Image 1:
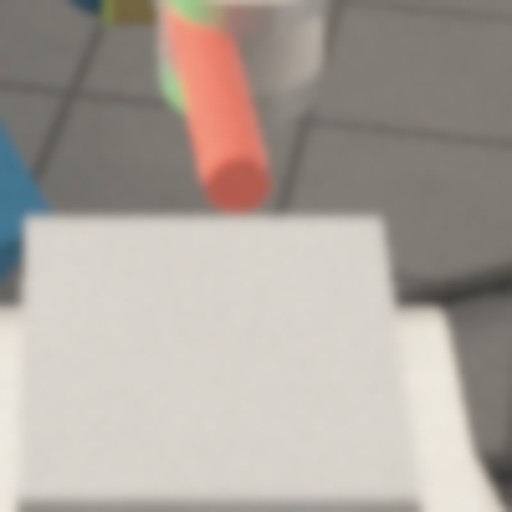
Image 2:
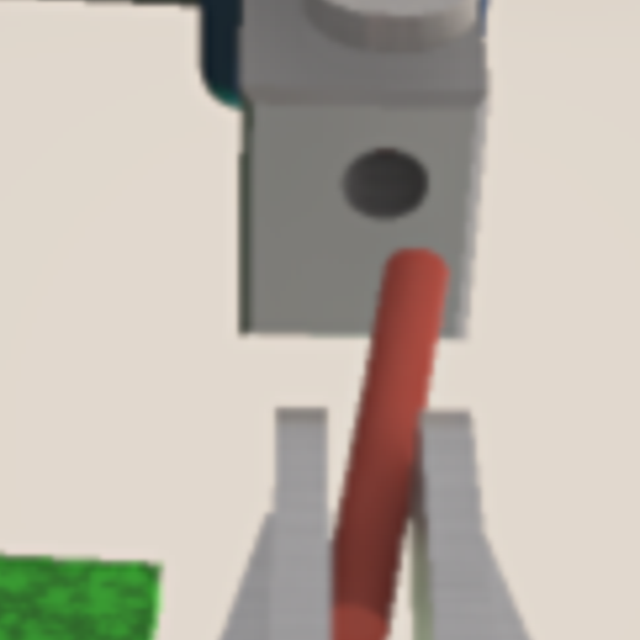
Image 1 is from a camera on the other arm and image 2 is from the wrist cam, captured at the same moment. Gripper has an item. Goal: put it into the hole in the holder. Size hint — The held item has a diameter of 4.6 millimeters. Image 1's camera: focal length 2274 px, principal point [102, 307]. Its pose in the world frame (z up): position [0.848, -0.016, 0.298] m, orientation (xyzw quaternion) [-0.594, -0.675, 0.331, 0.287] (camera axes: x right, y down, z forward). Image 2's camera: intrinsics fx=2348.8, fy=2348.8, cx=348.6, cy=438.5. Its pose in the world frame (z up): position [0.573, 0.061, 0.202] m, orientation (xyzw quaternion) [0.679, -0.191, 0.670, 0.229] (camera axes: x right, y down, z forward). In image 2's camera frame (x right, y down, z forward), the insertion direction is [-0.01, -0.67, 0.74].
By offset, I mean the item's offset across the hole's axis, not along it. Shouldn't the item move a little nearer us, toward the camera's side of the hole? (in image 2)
Yes

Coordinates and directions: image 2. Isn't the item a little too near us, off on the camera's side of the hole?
No

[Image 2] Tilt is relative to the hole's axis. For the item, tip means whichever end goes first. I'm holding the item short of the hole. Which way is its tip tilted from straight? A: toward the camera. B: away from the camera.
A

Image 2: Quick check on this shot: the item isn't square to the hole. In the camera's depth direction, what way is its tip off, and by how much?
Toward the camera, 3°

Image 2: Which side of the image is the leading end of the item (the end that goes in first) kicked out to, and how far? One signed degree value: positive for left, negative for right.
-9°

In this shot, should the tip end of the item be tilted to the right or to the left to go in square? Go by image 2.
It should be tilted to the left.

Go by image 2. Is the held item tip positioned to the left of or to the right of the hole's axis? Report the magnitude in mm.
Right, 1.9 mm

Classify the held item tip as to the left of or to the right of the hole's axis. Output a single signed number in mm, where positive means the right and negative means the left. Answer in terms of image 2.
1.9
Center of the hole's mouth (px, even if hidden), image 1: [257, 291]
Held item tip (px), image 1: [238, 185]
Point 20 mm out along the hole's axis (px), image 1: [243, 117]
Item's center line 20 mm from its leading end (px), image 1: [208, 60]
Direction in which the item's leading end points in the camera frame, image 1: [0.07, 0.53, -0.84]
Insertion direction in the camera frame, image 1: [0.00, 0.65, -0.76]
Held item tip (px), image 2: [416, 272]
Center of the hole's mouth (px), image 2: [385, 184]
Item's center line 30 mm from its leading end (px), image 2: [359, 589]
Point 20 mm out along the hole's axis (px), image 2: [393, 359]
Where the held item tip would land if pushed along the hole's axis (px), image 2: [411, 195]
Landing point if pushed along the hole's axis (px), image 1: [244, 268]
